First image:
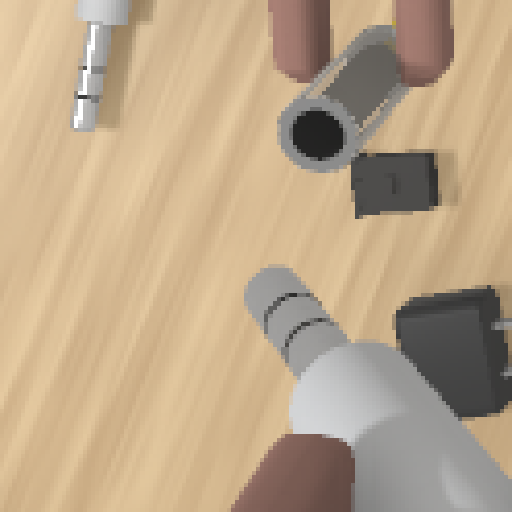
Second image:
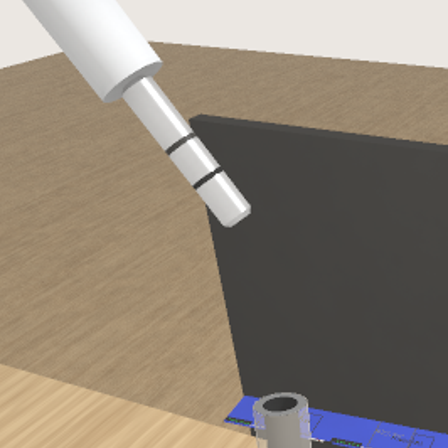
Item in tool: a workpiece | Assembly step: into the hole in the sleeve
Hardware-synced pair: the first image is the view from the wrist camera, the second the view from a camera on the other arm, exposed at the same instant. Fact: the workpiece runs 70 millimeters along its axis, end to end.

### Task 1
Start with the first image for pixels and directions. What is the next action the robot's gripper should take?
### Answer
Tilt the workpiece's back end 33° left, pivoting on its tip. Shift the workpiece 5 mm left and 5 mm up in the image. Then guide it straight in.
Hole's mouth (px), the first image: (318,134)
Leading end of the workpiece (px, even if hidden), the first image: (270,289)
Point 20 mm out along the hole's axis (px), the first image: (267,190)
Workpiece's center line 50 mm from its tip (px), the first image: (425,494)
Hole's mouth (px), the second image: (280,404)
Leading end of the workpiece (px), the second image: (240,220)
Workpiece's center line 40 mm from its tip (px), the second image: (94,32)
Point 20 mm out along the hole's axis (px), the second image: (270,310)
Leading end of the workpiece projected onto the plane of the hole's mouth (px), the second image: (260,393)
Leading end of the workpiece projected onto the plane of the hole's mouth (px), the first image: (362,173)
